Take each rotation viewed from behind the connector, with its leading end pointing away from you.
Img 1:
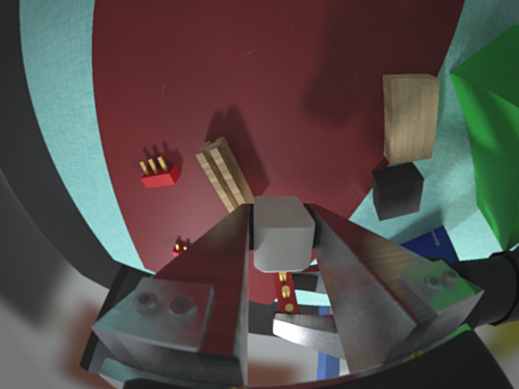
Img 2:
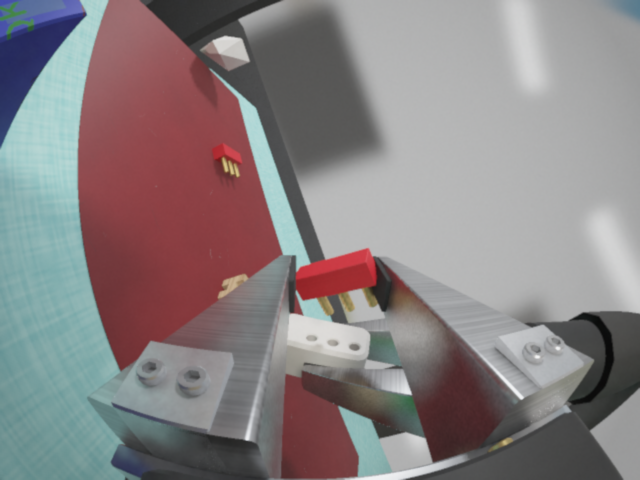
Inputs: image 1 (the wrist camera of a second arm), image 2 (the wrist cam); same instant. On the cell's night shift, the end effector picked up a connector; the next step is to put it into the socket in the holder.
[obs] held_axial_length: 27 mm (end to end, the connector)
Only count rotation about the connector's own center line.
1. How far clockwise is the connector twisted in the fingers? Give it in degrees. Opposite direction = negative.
19
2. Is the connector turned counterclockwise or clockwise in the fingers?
clockwise
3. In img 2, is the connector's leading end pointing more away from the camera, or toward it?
away
